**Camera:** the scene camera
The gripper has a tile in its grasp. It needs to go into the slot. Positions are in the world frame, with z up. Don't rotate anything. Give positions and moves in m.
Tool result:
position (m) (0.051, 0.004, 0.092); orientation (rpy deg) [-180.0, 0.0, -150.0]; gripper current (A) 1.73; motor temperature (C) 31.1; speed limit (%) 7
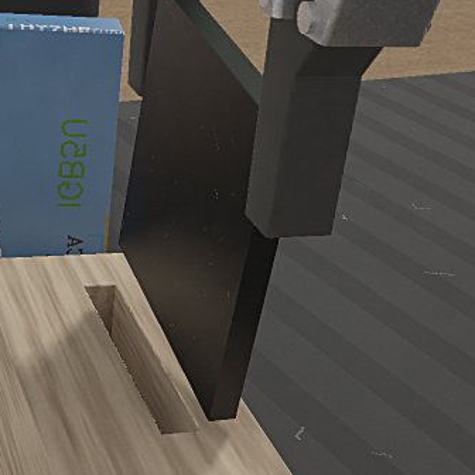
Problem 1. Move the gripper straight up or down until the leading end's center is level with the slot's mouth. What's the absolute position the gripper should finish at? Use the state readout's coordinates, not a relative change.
(0.051, 0.004, 0.085)
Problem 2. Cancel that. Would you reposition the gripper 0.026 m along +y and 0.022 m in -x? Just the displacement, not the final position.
(-0.022, 0.026, 0.000)
